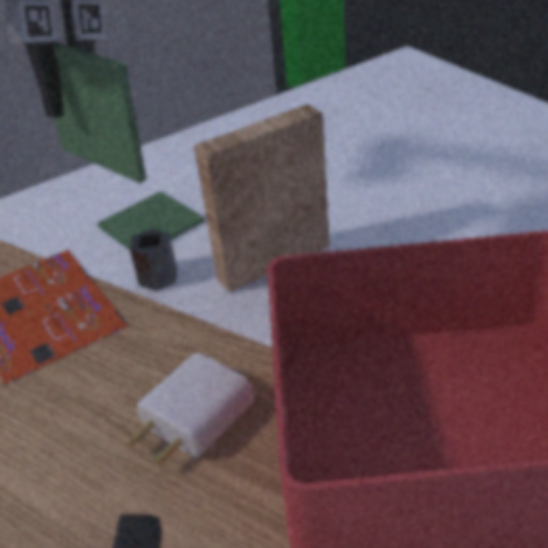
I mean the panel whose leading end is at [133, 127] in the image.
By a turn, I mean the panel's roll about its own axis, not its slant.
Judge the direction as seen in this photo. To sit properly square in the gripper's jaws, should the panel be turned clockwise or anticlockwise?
clockwise

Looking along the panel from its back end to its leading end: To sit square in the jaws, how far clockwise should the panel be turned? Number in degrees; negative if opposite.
-15

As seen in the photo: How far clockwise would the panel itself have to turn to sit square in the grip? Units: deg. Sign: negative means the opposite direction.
15

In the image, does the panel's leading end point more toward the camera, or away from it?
toward
